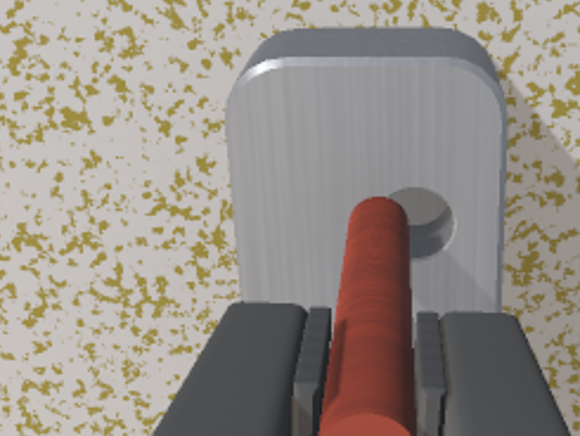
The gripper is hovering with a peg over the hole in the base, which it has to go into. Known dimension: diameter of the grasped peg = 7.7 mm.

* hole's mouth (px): (415, 225)
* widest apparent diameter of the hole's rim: 77 px
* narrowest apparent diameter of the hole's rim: 69 px
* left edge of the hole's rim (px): (376, 223)
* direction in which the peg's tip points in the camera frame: [-0.03, -0.30, 0.95]
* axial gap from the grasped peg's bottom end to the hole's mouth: 1 mm
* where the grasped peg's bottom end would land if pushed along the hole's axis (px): (379, 219)
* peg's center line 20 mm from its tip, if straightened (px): (372, 305)
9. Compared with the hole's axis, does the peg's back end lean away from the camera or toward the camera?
toward
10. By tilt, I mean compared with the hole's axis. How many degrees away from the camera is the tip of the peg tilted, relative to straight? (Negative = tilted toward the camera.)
5°
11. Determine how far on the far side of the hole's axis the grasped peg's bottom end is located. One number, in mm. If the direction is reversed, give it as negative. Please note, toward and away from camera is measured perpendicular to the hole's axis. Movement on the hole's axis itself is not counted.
-1
